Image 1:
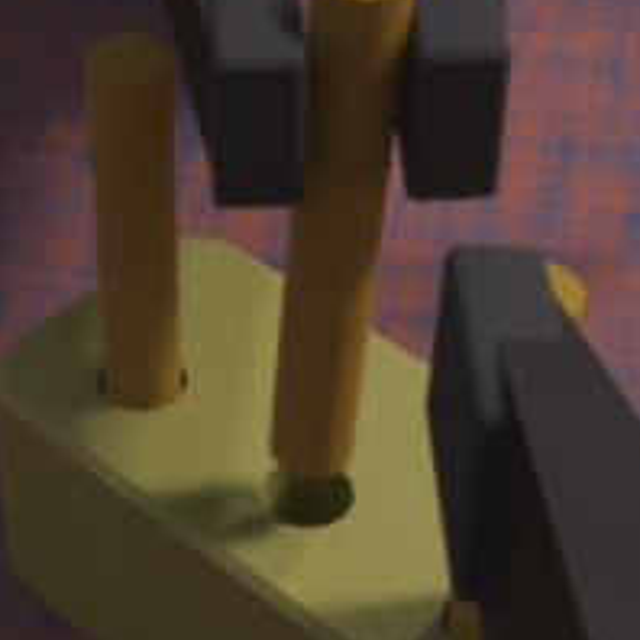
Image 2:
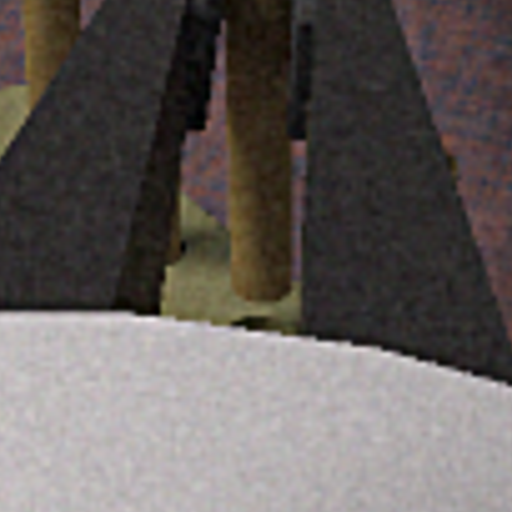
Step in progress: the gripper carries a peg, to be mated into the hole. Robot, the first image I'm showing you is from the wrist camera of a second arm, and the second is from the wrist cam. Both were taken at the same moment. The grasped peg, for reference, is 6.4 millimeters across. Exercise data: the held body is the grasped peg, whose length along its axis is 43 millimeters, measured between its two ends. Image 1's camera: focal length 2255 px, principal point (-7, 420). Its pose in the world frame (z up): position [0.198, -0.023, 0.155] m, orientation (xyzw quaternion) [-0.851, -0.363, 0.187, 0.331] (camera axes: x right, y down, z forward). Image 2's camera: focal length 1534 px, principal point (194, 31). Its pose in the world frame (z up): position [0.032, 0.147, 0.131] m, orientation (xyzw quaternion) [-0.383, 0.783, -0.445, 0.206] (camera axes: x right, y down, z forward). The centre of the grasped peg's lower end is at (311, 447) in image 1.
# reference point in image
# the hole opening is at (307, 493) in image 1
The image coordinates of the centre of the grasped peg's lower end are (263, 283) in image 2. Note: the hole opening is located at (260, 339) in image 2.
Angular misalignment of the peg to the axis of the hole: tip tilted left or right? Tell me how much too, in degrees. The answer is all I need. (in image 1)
3° left

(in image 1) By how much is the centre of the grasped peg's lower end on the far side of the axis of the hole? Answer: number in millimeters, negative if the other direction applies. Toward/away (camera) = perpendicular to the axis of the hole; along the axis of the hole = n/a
-1.2

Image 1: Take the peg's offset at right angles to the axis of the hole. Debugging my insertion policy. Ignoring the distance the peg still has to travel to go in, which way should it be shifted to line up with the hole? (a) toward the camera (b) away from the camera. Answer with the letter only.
b
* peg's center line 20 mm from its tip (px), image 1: (332, 249)
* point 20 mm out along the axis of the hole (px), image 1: (313, 305)
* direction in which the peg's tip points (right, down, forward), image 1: [0.02, 0.70, 0.72]
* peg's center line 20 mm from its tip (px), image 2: (260, 117)
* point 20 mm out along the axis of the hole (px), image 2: (268, 181)
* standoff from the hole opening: 6.4 mm
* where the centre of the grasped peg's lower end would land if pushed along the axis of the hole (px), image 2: (260, 331)
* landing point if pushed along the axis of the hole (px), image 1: (309, 504)

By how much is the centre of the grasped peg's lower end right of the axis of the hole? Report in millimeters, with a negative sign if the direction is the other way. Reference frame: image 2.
-0.1

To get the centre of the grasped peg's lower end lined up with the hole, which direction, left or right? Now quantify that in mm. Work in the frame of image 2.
0.1 mm right
